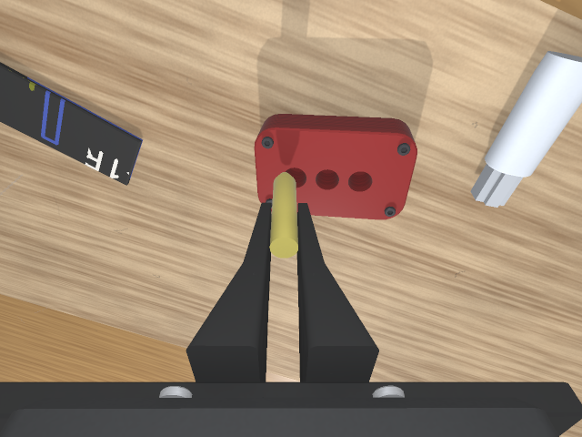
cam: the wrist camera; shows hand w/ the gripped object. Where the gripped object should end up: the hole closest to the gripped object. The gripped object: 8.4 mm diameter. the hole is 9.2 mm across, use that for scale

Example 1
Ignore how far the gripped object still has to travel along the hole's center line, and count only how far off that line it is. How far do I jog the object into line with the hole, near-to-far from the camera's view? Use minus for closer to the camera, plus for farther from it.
+1 mm

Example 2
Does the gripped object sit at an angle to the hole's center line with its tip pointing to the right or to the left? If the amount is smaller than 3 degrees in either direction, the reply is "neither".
Left

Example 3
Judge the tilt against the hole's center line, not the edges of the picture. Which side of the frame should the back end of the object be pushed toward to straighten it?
Left
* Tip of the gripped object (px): [284, 176]
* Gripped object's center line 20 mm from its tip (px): [284, 207]
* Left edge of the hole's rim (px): [283, 175]
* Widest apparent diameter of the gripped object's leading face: 11 px
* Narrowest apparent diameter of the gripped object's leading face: 9 px
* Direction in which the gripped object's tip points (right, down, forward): [-0.01, -0.62, 0.79]
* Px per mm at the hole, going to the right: 2.5
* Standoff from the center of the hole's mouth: 3 mm
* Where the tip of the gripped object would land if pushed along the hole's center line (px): [285, 172]
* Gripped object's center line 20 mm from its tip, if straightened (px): [277, 207]
